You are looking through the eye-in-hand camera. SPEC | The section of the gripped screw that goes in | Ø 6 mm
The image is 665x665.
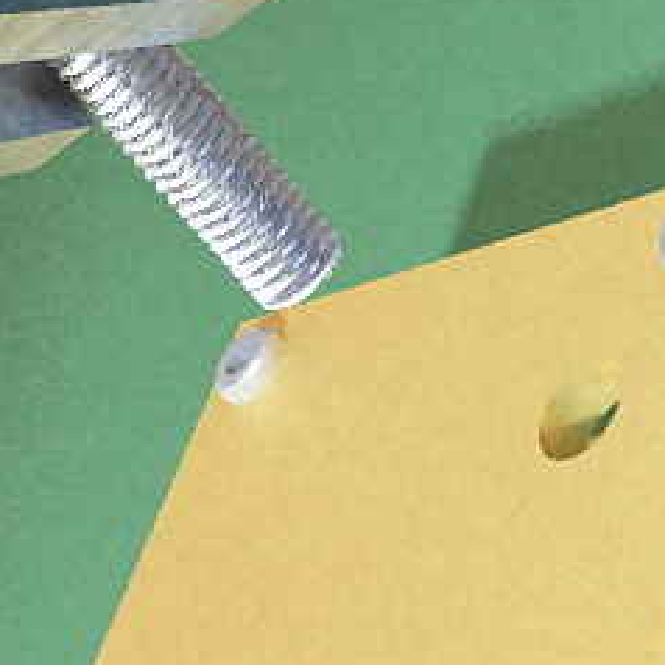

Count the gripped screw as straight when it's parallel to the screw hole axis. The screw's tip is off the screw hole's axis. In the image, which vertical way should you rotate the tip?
Up
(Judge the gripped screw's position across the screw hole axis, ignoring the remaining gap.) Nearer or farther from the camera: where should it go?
farther
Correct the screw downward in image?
No
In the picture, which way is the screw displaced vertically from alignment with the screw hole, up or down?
Down
